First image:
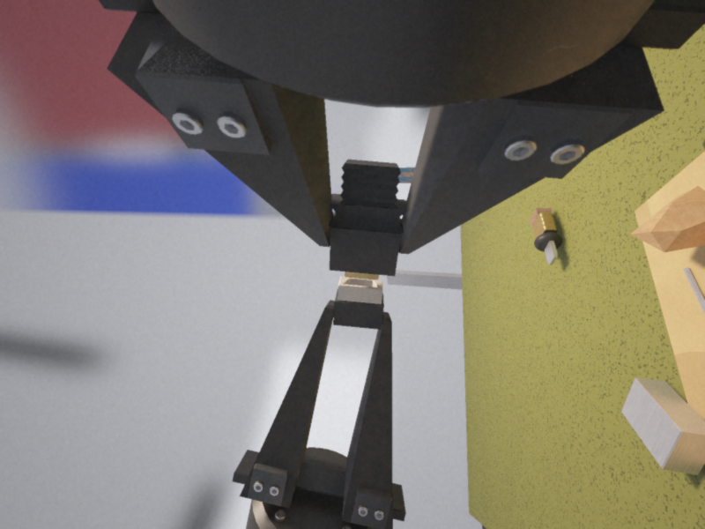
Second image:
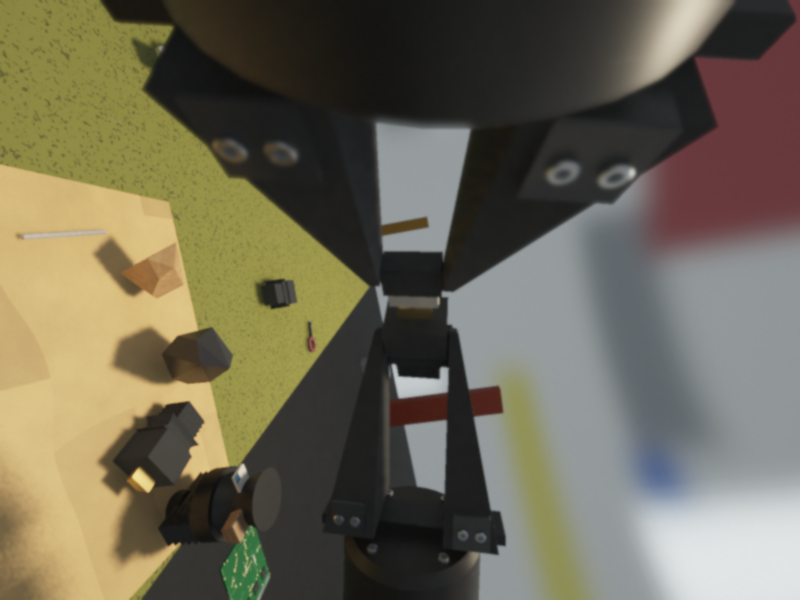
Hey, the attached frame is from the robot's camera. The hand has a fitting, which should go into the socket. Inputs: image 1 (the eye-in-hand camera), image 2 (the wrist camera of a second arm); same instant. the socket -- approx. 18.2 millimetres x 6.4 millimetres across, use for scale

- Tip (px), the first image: (361, 276)
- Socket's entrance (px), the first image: (361, 282)
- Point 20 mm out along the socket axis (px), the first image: (364, 246)
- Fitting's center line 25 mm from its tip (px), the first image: (365, 229)
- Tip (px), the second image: (415, 304)
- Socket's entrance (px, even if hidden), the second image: (414, 299)
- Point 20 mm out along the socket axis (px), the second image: (416, 325)
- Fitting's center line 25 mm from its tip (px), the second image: (417, 335)
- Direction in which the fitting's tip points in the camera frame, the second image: [-0.08, -0.67, -0.74]
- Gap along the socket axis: 4 mm
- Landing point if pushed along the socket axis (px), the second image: (414, 299)
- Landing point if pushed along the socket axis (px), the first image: (361, 282)
